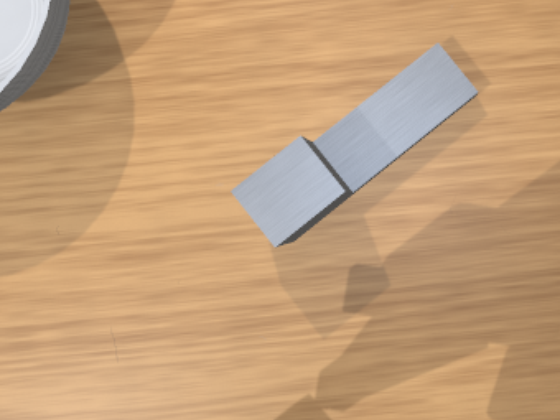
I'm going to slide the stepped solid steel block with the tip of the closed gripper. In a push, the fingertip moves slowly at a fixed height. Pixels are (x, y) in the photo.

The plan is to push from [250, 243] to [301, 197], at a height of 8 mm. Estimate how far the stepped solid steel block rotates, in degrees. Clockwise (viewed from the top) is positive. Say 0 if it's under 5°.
0
